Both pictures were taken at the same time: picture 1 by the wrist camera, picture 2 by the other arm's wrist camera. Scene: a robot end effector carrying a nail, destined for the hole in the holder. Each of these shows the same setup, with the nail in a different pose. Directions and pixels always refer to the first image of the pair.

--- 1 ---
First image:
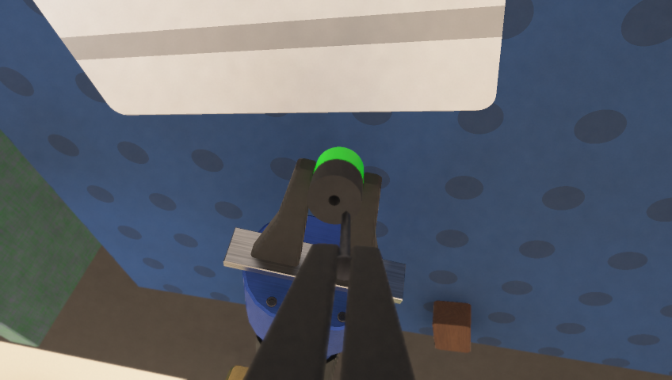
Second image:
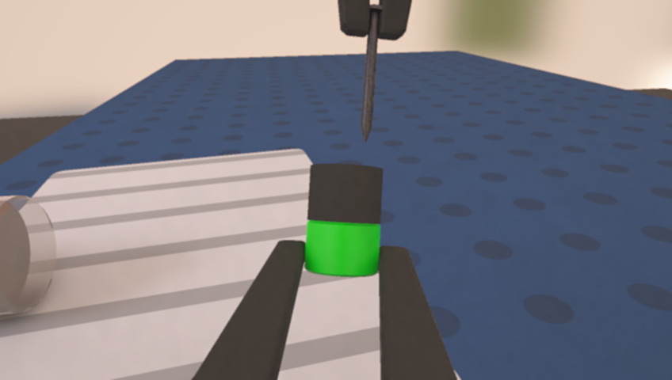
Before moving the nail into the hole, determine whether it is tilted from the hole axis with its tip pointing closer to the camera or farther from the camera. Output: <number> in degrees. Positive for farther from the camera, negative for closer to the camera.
+8

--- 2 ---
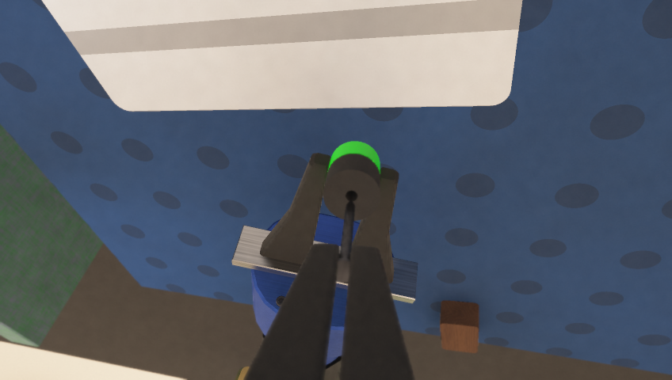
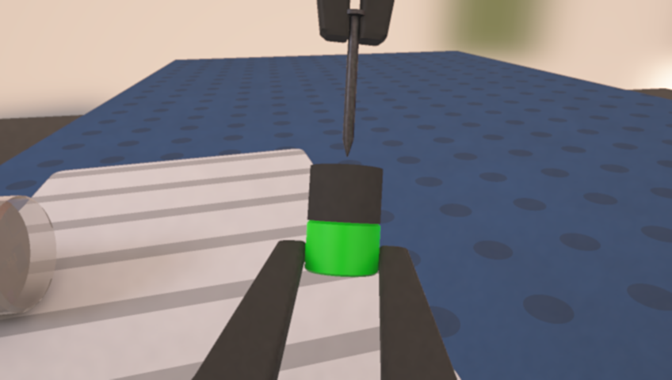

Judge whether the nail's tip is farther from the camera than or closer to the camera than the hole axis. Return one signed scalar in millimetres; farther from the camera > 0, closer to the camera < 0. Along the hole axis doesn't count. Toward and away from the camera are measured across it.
0.0

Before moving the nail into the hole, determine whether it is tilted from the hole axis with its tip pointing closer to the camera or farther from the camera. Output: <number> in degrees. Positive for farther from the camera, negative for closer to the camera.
0
